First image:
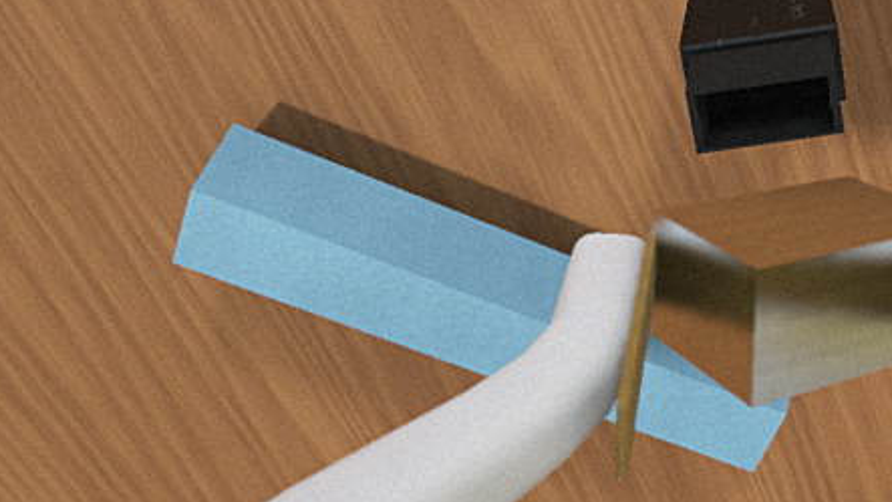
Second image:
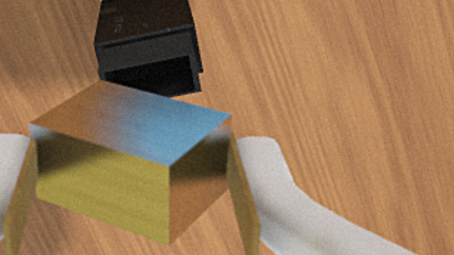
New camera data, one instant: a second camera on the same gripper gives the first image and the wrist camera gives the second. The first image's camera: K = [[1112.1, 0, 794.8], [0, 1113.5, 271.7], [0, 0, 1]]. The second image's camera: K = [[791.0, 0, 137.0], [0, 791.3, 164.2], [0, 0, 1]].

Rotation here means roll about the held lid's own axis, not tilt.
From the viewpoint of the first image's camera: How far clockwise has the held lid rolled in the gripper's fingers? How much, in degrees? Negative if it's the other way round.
-2
